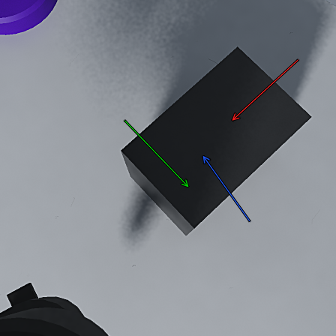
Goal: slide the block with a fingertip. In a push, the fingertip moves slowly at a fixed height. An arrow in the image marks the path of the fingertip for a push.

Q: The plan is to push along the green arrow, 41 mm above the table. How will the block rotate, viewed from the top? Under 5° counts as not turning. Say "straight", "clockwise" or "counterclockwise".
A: counterclockwise
